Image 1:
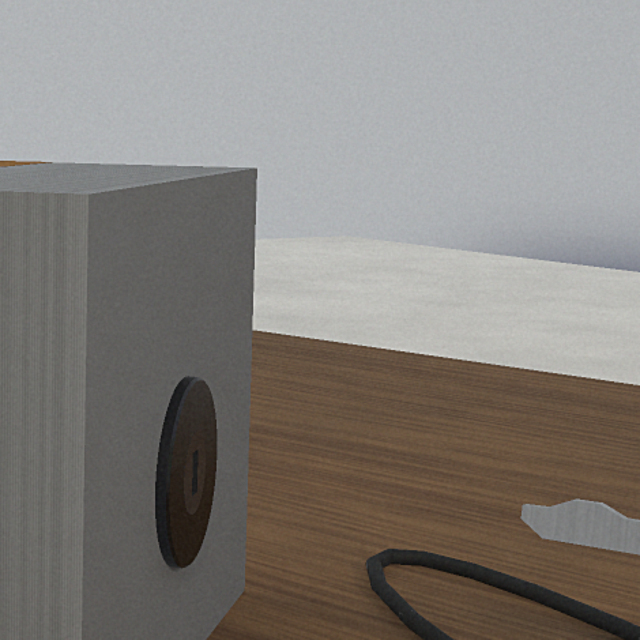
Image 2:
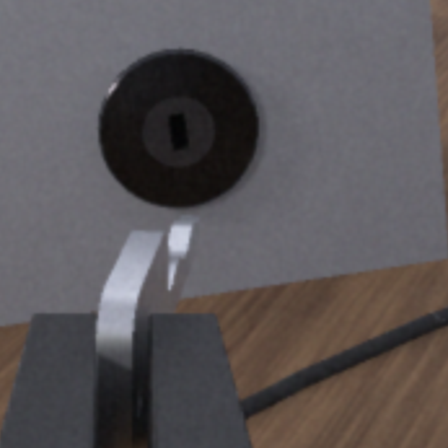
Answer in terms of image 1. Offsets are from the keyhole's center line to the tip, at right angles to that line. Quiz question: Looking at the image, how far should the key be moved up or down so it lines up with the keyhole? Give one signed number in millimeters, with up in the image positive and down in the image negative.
+1.0 mm
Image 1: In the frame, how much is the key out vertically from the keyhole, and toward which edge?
1.0 mm, toward the bottom edge
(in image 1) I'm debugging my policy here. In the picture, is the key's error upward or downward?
Downward
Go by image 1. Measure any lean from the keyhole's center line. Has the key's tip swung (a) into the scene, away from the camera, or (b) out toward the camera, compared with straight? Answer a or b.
a
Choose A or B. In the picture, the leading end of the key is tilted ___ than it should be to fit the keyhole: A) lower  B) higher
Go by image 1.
B
